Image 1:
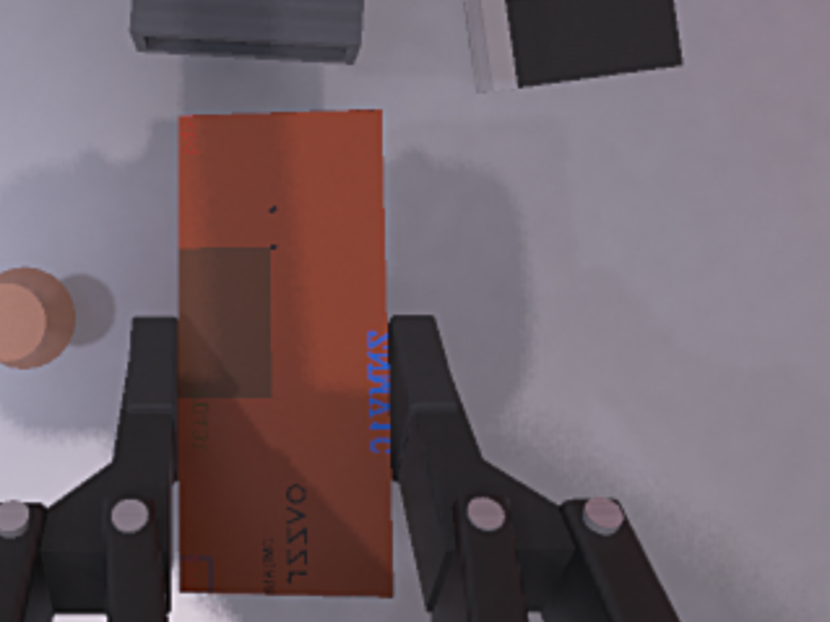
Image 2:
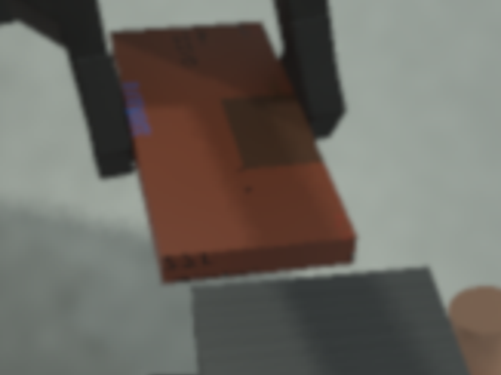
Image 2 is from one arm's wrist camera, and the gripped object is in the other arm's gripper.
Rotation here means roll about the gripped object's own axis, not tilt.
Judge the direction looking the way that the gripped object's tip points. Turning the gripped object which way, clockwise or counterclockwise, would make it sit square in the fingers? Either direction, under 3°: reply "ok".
Clockwise
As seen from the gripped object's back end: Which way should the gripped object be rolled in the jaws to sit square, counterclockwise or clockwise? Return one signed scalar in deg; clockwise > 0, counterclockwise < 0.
6.5
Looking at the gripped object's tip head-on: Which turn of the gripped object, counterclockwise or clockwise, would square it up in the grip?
Counterclockwise
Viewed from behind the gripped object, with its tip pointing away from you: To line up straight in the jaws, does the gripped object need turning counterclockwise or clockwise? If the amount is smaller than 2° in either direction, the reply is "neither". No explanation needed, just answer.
Clockwise
